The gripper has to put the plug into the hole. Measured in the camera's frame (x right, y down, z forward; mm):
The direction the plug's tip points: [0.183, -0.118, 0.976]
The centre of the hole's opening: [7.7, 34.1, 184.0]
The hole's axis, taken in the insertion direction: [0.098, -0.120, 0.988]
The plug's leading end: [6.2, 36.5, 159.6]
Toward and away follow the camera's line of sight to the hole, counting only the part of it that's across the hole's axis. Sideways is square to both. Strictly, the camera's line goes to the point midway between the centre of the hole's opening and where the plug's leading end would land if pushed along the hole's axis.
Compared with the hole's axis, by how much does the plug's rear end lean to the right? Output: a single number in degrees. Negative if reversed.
-4.9

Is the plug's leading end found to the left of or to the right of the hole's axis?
right

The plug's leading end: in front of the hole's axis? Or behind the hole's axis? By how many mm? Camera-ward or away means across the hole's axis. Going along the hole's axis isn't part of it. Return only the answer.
0.7 mm in front
